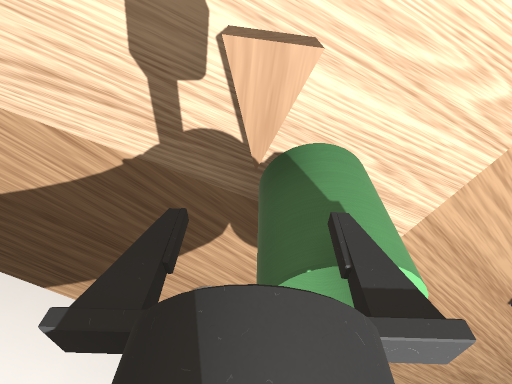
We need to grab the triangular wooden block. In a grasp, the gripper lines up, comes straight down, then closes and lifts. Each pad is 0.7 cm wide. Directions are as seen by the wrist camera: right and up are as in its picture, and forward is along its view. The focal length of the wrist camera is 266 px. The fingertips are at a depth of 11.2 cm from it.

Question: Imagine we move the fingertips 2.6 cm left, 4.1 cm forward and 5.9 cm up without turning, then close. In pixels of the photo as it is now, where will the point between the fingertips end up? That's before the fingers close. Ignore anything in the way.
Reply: (212, 105)

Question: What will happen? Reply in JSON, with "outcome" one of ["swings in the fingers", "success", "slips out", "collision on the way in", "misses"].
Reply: {"outcome": "collision on the way in"}
